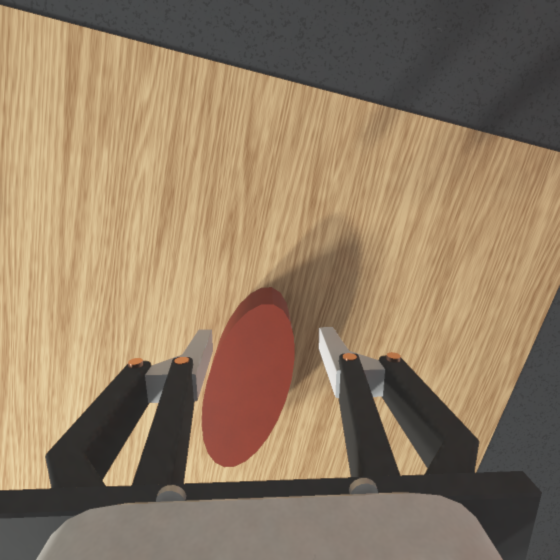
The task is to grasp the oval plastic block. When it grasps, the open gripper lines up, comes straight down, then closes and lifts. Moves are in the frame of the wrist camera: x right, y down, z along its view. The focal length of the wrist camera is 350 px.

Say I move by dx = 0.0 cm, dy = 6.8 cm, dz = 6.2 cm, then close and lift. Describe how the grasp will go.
A finger hits the oval plastic block on the way in.

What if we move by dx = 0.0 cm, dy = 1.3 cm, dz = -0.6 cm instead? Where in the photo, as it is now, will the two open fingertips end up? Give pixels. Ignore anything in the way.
[209, 374] and [321, 372]

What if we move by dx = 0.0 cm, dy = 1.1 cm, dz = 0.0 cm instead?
[211, 367] and [318, 364]

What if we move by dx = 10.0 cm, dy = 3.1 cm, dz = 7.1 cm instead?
[392, 370] and [463, 368]

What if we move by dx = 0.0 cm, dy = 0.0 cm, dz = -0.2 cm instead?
[211, 342] and [319, 339]
